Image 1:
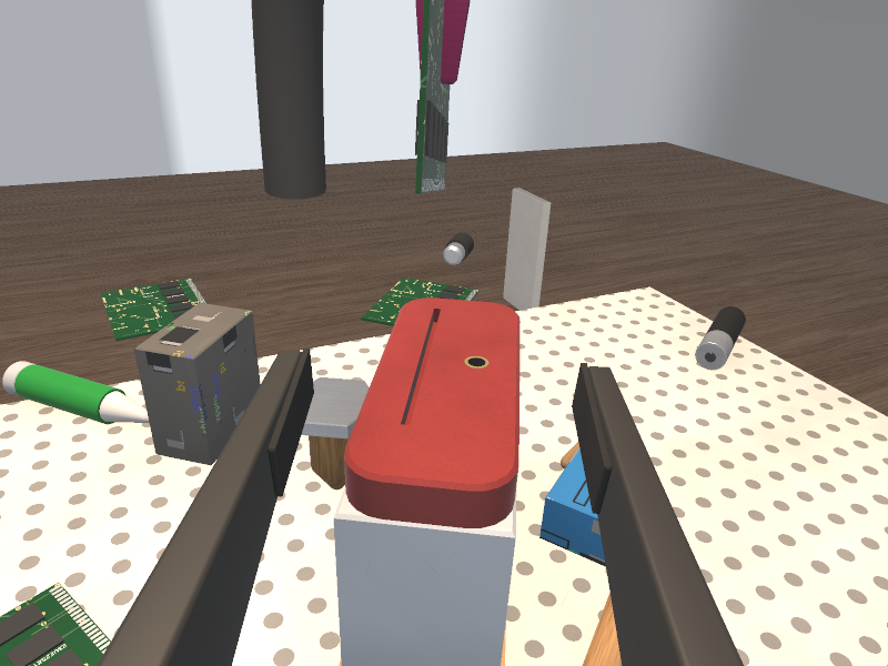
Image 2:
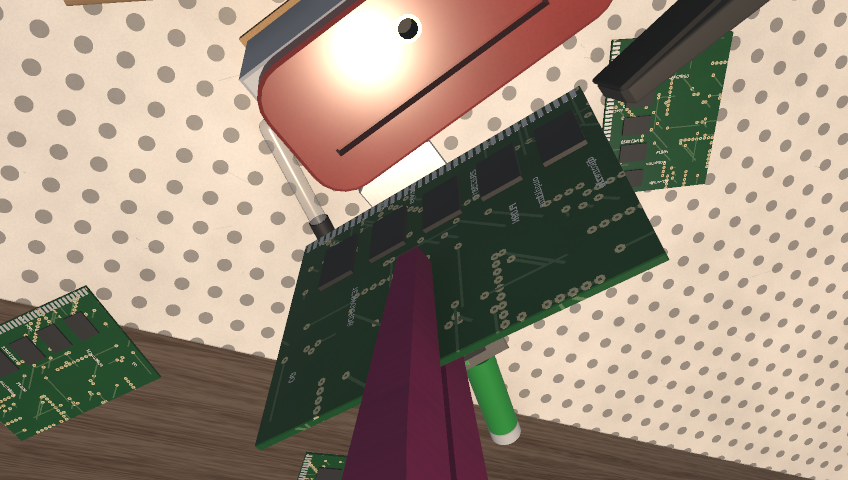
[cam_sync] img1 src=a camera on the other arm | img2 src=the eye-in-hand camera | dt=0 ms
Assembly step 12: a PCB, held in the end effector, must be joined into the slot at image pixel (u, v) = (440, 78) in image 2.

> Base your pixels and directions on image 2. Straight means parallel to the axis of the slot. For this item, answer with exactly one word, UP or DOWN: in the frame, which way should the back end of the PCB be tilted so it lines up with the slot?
UP

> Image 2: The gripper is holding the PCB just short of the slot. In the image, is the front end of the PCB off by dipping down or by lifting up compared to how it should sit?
up

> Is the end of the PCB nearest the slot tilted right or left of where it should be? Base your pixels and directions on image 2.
right

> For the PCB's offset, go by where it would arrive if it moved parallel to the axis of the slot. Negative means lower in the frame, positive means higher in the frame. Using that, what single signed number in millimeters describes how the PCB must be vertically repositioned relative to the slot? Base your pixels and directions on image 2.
+10 mm

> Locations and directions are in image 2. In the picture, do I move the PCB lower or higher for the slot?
Move it higher in the picture.

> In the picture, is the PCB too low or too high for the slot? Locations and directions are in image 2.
It's too low in the picture.

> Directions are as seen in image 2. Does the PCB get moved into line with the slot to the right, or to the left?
right

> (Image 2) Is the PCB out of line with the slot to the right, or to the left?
left
